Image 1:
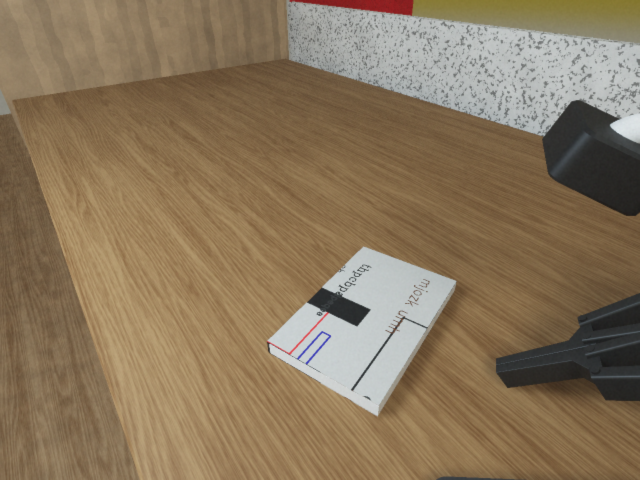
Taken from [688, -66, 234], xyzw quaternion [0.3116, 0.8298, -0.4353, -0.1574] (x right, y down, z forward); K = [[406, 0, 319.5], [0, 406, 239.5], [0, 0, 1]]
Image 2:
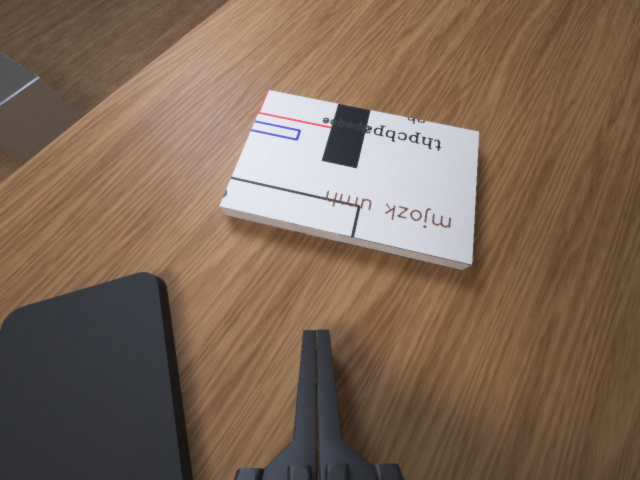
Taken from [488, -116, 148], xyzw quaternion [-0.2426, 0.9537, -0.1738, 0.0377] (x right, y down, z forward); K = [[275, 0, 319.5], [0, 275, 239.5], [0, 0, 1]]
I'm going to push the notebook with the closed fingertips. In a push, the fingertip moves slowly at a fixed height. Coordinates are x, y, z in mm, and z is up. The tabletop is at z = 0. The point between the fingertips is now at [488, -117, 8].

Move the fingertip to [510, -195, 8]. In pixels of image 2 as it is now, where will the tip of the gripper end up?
[347, 195]

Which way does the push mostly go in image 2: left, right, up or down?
up

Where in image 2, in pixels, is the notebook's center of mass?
[356, 172]

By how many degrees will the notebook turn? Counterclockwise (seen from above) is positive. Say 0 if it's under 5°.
0

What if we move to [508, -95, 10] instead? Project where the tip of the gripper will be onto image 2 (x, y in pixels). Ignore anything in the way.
[254, 365]
